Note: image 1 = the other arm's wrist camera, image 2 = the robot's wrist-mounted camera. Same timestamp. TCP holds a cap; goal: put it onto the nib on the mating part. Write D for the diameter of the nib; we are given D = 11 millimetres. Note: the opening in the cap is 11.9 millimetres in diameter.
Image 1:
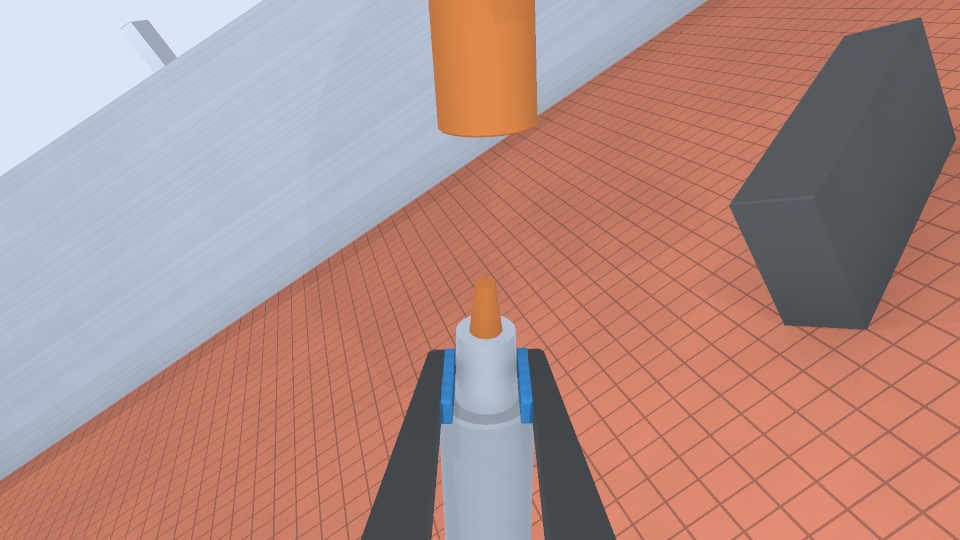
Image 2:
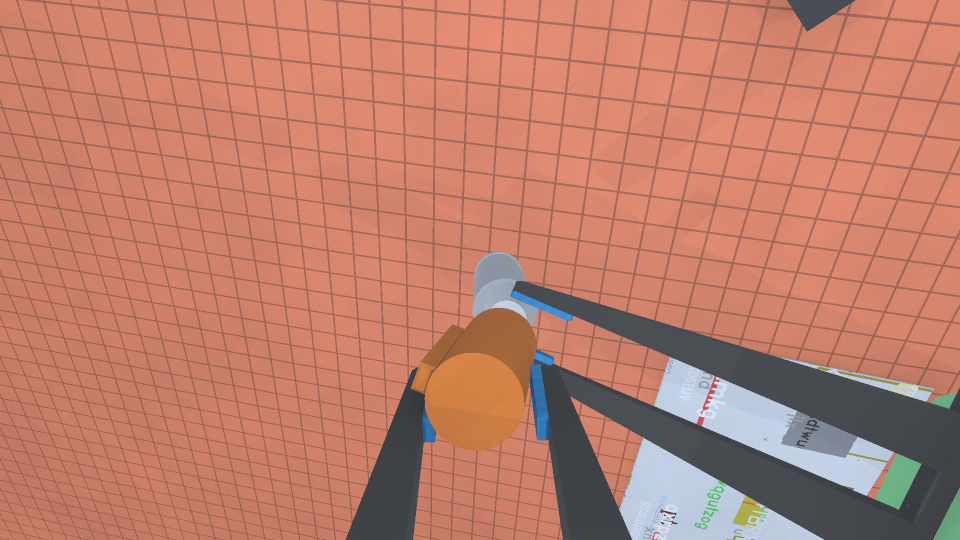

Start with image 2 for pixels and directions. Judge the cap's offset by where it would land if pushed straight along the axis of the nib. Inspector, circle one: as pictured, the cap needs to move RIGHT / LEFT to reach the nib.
Right
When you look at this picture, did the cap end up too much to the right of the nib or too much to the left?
left
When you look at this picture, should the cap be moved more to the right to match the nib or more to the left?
right
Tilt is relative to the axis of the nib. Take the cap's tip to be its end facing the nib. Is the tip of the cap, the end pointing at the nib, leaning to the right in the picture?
Yes
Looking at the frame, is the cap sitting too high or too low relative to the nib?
Too high
